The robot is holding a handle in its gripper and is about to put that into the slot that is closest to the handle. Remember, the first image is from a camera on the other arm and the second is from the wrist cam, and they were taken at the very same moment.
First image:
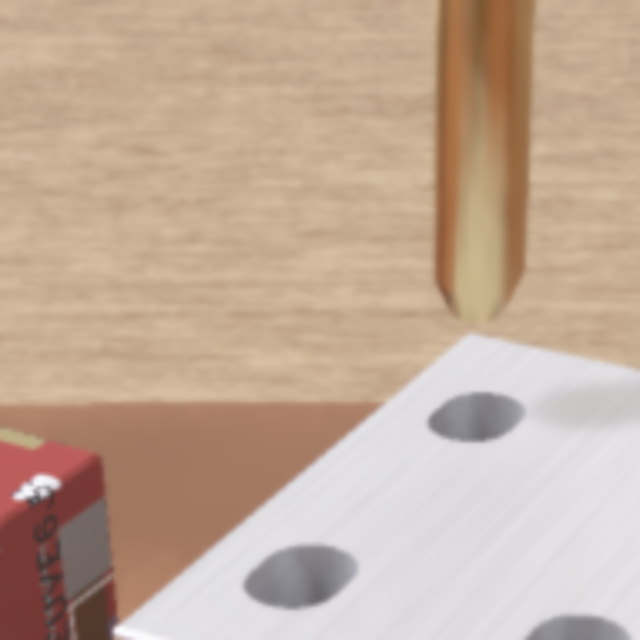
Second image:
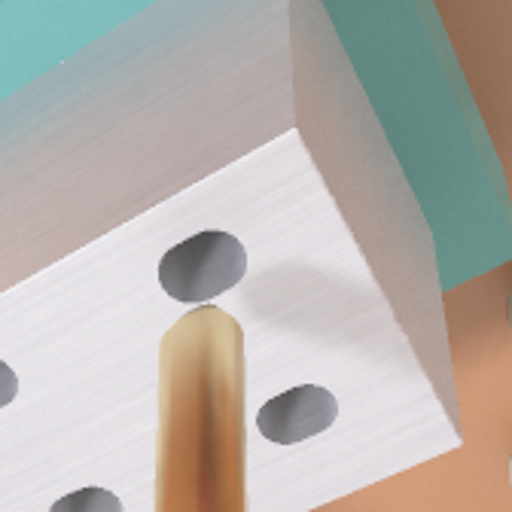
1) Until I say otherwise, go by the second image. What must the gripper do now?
It's lined up and straight, so slide it straight in.
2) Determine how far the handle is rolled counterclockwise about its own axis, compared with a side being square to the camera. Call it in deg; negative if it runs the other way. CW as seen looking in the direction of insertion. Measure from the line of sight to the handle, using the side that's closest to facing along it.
+30.5
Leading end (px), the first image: (478, 310)
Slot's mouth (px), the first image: (477, 416)
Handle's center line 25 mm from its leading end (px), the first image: (484, 52)
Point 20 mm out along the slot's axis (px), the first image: (481, 227)
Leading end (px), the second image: (201, 323)
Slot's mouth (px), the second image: (202, 267)
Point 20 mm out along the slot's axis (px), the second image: (202, 367)
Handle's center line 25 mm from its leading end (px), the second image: (200, 460)
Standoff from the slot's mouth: 11.5 mm
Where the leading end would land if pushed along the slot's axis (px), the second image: (201, 268)
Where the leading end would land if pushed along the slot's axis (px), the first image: (476, 417)
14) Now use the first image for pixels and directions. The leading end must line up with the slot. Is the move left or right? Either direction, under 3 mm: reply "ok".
ok
